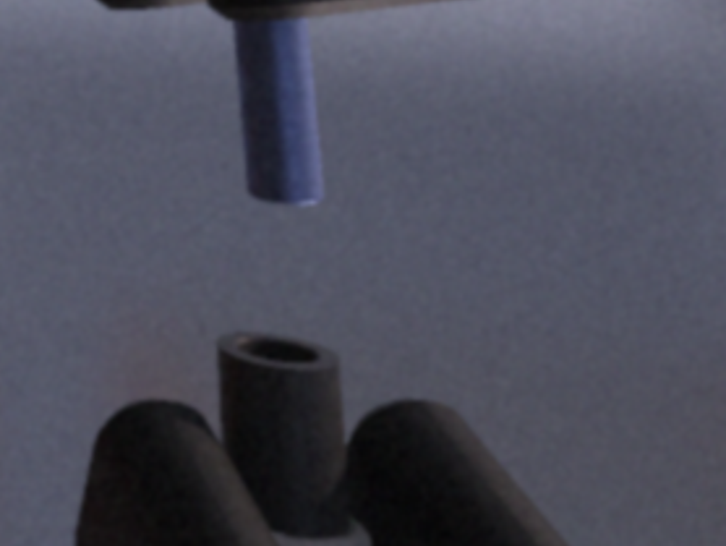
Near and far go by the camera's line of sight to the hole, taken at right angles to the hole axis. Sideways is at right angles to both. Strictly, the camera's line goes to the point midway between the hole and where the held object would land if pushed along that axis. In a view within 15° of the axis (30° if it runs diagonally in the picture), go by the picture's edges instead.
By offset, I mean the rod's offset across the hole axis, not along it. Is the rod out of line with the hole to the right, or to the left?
right
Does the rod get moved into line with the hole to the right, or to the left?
left
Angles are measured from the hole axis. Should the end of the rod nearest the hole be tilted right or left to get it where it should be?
left
